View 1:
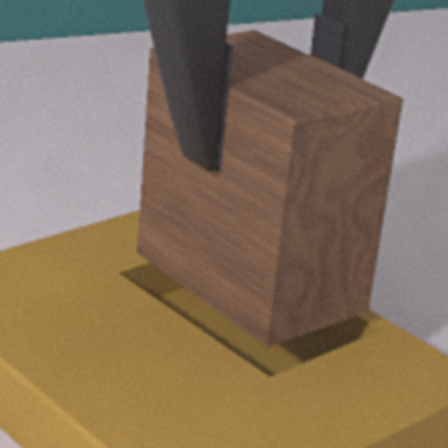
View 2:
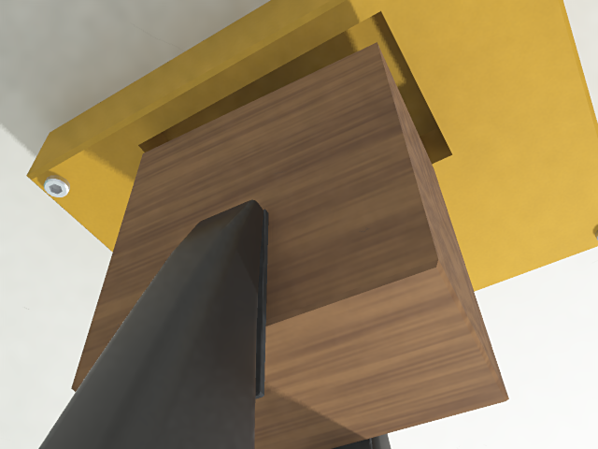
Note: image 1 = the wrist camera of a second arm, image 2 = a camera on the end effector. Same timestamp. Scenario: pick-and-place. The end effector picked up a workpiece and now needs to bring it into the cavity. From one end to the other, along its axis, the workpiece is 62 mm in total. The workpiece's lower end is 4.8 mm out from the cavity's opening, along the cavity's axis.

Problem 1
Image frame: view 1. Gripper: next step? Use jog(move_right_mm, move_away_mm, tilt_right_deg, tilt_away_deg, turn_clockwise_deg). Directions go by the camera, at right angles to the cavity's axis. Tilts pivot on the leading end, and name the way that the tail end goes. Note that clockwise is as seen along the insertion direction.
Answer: jog(-0.1, -1.7, 0, 0, -3)
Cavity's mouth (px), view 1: [246, 300]
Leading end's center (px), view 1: [249, 282]
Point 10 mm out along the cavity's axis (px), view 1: [250, 269]
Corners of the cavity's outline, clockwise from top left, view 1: [118, 272], [227, 237], [381, 330], [270, 377]
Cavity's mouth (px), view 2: [297, 150]
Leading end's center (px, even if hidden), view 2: [290, 160]
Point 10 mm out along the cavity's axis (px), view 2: [298, 175]
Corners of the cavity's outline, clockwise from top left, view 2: [137, 145], [381, 10], [452, 154], [236, 251]
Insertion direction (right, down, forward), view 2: [-0.02, -0.66, 0.75]
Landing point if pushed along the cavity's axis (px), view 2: [290, 148]
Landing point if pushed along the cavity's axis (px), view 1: [247, 297]
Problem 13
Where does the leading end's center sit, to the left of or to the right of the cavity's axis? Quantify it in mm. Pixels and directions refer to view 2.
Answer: Left, 1.6 mm
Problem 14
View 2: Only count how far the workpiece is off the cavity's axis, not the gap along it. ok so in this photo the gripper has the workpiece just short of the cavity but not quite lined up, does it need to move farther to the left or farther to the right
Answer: farther to the right
